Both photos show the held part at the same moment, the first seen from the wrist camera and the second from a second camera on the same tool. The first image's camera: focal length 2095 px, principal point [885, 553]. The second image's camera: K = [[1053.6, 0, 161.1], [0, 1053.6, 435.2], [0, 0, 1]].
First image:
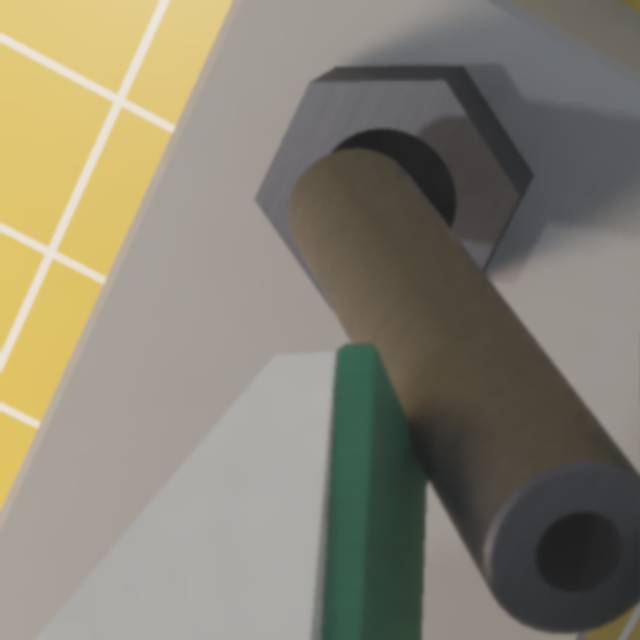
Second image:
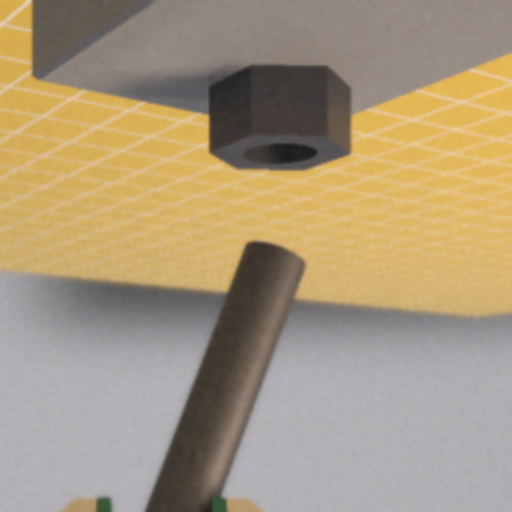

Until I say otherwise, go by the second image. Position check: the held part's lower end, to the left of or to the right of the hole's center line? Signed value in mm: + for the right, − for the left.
-0.6
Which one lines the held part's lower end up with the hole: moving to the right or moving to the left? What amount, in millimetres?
Right, 0.6 mm
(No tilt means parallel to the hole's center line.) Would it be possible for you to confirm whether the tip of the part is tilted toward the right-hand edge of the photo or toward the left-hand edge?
It is tilted toward the right-hand edge.
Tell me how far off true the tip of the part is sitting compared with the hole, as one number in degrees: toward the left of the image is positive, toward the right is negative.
-20°
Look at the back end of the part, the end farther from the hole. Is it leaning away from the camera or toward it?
Toward it
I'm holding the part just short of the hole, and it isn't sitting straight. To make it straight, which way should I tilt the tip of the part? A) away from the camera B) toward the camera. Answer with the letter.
B
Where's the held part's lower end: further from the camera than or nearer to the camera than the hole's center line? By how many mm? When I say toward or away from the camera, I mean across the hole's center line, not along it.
Further, 1.2 mm
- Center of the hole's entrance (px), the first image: [387, 197]
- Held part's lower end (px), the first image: [355, 213]
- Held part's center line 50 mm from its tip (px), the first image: [569, 537]
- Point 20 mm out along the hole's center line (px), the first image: [328, 255]
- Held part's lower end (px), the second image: [275, 256]
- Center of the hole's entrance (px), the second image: [279, 153]
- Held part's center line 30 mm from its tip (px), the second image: [195, 469]
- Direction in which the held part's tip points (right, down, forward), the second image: [0.35, -0.92, 0.15]
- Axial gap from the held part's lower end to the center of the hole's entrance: 13.1 mm
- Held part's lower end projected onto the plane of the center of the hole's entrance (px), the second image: [275, 156]
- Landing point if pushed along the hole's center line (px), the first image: [391, 179]
